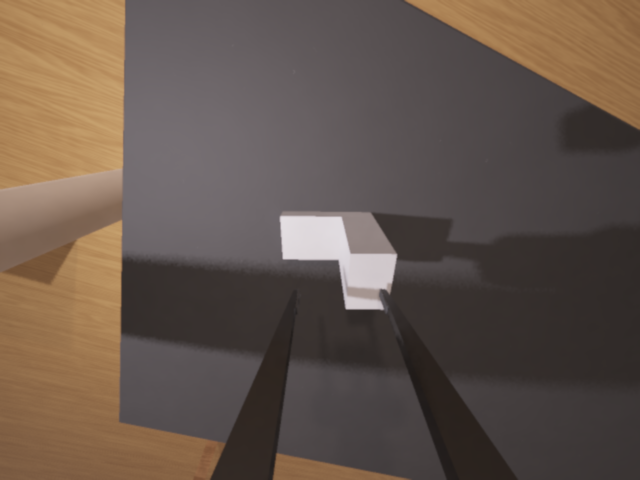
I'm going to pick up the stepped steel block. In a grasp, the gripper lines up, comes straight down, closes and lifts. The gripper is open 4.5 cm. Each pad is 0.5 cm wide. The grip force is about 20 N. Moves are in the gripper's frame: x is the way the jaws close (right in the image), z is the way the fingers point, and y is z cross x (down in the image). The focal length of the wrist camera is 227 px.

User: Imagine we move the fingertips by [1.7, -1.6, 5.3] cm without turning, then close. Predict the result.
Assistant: It's held firmly, and lifts cleanly.

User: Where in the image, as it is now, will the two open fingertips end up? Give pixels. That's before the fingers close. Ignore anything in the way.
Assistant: [327, 229] and [387, 229]

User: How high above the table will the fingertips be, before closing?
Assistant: 2.7 cm

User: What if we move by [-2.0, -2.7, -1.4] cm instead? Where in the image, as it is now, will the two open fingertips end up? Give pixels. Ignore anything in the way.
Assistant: [251, 264] and [348, 264]

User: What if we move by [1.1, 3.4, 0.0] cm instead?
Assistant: [320, 335] and [391, 335]

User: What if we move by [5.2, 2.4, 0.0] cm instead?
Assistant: [385, 323] and [459, 323]

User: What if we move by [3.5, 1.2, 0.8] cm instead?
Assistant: [358, 299] and [431, 299]

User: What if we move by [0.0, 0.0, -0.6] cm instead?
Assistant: [299, 298] and [381, 298]
